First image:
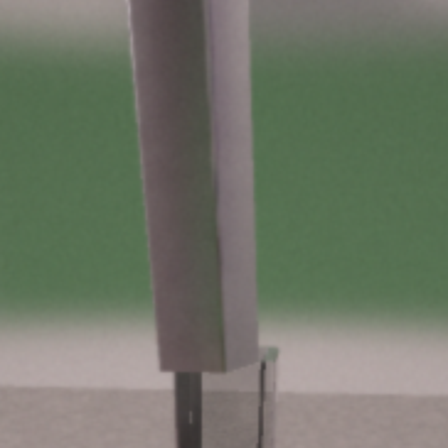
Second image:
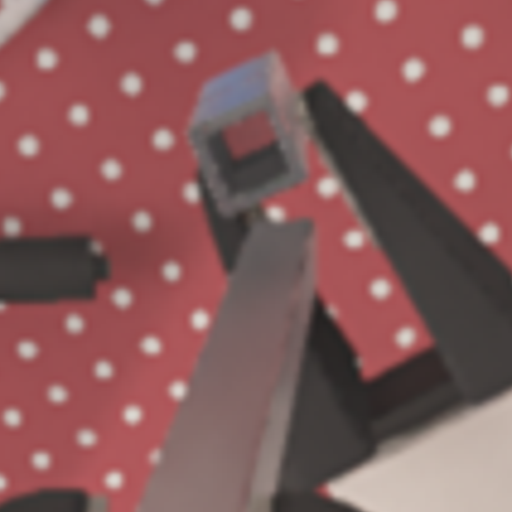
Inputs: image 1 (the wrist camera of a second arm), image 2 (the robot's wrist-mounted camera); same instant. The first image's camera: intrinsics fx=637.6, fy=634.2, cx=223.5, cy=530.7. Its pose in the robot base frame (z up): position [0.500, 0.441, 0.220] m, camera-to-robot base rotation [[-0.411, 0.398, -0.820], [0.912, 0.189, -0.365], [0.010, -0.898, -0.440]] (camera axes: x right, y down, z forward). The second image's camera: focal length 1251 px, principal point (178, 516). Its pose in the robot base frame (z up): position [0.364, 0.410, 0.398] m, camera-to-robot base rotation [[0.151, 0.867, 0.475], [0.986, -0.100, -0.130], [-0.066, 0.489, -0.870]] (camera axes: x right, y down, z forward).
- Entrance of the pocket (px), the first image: (229, 352)
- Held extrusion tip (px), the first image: (210, 366)
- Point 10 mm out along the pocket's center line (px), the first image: (230, 282)
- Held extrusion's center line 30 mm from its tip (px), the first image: (194, 95)
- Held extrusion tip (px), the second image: (284, 250)
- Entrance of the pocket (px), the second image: (247, 156)
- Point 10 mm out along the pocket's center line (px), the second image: (245, 170)
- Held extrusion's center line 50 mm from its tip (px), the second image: (252, 361)
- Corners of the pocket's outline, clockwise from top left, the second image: (203, 138), (265, 109), (292, 173), (230, 200)
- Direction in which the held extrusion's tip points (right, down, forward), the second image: [0.16, -0.46, 0.87]
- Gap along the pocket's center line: 1 mm
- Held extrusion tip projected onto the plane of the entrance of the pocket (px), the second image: (284, 249)
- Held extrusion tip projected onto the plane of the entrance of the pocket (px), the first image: (210, 371)
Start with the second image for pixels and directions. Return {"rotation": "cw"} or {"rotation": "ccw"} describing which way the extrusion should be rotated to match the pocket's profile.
{"rotation": "ccw"}
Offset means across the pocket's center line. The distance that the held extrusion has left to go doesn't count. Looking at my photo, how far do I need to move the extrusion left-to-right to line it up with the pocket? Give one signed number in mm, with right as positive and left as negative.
-6 mm
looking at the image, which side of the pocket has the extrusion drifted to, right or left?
right
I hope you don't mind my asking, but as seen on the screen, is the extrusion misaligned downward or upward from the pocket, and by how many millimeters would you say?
Downward, 15 mm
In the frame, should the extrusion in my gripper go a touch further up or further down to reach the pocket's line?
up
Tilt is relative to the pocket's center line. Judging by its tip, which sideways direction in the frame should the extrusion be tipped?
Left
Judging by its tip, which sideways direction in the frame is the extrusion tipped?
Right
